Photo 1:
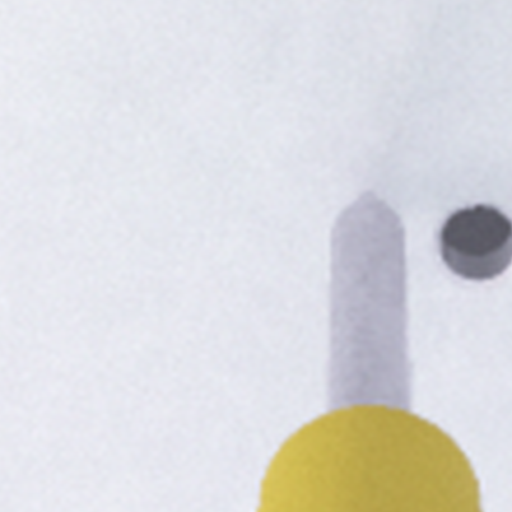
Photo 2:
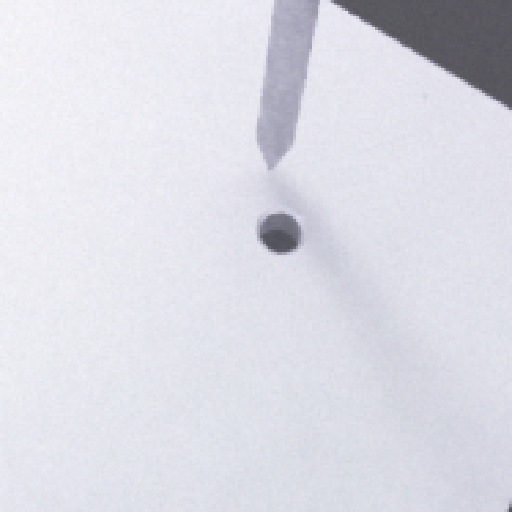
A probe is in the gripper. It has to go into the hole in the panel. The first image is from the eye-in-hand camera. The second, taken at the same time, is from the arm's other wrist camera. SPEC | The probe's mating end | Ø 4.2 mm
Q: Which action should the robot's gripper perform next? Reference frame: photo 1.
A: Move the probe 6.4 mm right and 3.6 mm away from the camera. Then push it straight in.
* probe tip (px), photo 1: (367, 195)
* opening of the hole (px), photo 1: (478, 246)
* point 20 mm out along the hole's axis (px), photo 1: (494, 387)
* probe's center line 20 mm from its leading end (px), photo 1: (368, 335)
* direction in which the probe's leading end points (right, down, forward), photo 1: [0.00, -0.23, 0.97]
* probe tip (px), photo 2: (270, 167)
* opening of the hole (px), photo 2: (281, 230)
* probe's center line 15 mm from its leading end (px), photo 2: (282, 91)
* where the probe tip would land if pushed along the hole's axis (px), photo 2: (270, 167)
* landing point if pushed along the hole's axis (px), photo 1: (367, 194)
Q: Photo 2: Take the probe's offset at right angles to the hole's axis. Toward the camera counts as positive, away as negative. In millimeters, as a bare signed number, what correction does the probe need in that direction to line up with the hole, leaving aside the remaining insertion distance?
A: 6.9
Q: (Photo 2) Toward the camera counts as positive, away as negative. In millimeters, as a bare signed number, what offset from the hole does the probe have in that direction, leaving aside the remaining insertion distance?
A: -6.9
